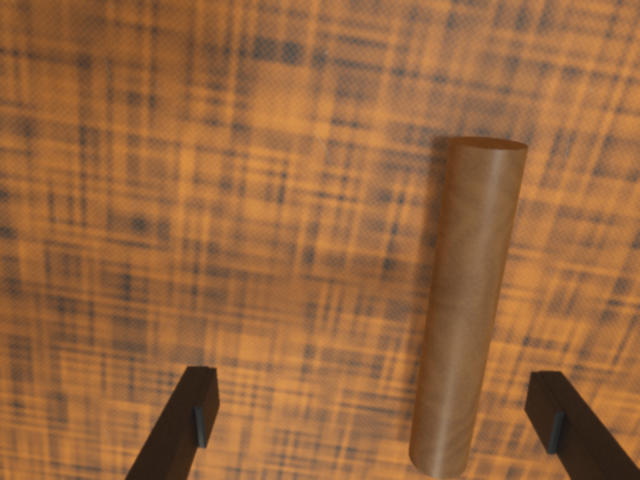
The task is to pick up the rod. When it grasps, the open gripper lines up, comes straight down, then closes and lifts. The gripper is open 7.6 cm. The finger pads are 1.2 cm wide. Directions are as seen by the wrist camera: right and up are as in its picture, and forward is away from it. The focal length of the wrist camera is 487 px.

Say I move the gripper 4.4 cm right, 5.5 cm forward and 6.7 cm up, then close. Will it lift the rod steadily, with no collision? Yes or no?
Yes

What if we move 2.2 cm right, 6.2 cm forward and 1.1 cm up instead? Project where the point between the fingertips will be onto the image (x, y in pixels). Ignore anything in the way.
[414, 309]

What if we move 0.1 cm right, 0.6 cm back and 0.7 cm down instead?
[377, 427]

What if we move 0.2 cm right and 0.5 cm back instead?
[383, 394]

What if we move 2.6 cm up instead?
[371, 283]
